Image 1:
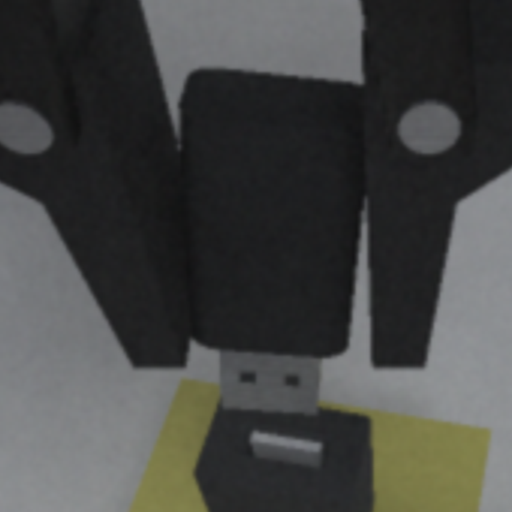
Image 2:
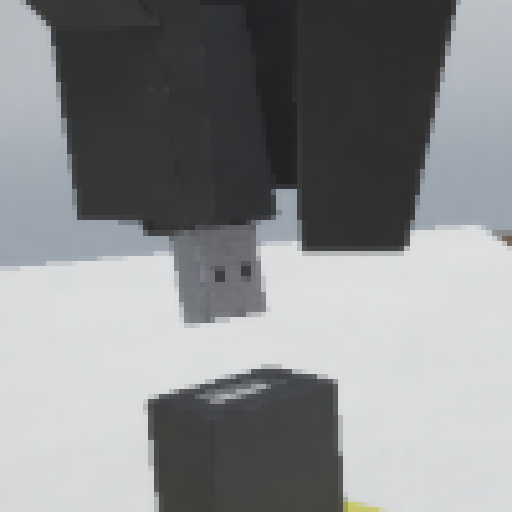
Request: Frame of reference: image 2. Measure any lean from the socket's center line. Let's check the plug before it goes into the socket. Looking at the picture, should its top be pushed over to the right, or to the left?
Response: Right
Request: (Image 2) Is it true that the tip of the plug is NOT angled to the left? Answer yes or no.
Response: yes
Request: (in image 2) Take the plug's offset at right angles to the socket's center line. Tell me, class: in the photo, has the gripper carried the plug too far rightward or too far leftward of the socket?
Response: It has carried it too far leftward.
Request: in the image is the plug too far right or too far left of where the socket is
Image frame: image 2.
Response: too far left
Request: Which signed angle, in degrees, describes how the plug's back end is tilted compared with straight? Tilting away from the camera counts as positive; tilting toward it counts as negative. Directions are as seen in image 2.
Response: +13°
